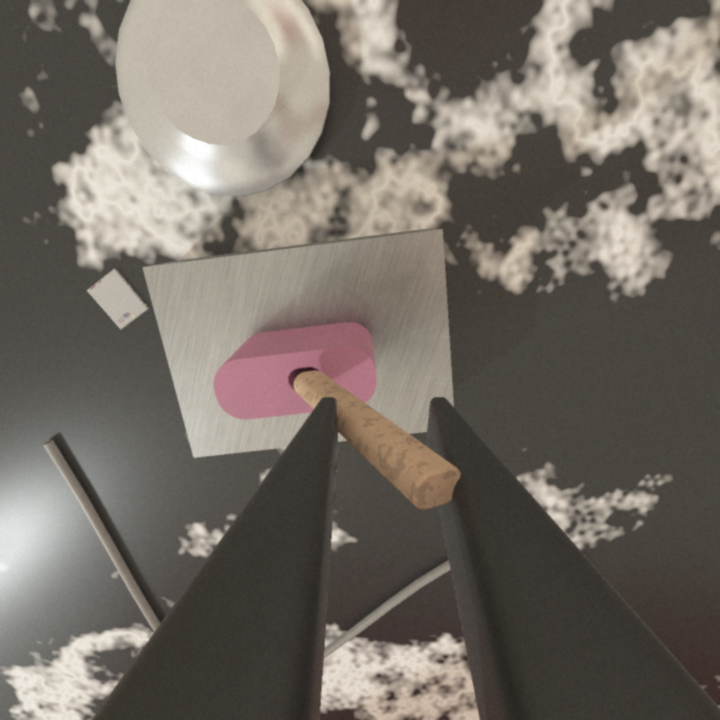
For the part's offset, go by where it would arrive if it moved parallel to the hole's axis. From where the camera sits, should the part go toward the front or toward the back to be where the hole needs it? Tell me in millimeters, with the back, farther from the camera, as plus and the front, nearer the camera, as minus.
+1 mm

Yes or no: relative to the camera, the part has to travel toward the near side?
No

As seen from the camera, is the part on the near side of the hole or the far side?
near

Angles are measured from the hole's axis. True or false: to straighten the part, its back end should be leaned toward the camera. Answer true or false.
false

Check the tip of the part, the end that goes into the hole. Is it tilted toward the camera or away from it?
Away from it

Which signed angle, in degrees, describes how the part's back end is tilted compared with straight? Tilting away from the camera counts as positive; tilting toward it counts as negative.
-11.5°

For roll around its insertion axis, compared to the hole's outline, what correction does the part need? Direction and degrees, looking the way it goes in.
Counterclockwise 7.0°

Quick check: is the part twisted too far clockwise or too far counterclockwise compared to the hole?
clockwise

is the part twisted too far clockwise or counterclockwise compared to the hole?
clockwise

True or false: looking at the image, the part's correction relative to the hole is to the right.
False

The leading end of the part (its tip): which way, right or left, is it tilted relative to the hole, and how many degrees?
Left, 23.6°

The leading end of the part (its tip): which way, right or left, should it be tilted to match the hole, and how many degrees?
Right, 23.6°

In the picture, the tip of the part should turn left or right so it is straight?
right
